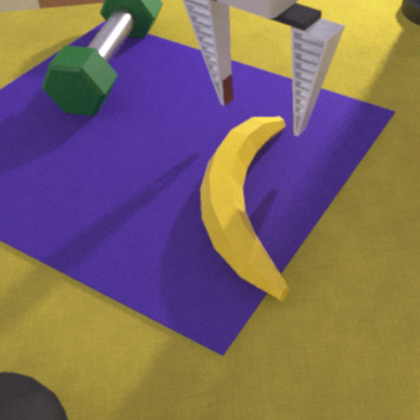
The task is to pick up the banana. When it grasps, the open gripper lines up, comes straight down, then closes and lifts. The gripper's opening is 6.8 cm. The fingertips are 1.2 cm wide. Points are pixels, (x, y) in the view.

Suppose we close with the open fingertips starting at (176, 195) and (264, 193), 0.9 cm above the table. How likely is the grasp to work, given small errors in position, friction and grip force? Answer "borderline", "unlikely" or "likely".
likely
